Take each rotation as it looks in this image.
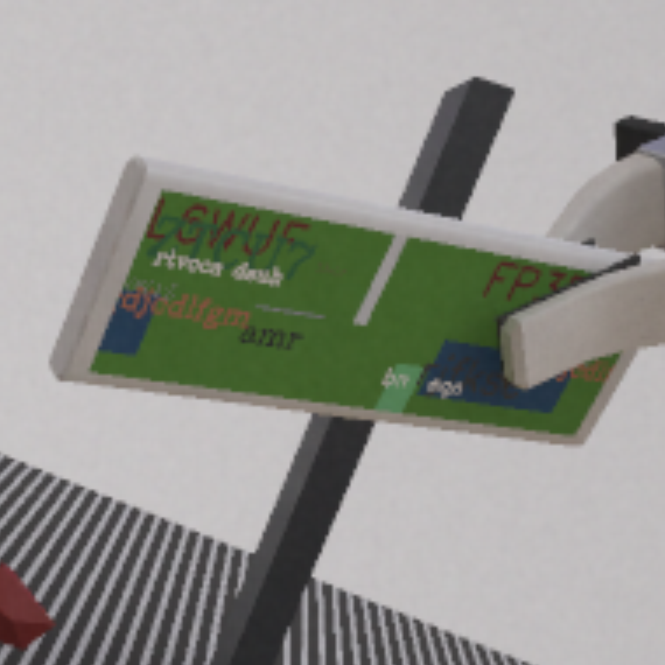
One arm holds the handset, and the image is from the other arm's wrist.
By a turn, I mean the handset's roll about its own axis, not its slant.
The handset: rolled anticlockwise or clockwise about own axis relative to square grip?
Clockwise
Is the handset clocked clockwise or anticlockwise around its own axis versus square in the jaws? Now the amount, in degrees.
12 degrees clockwise
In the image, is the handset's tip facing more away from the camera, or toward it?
Toward
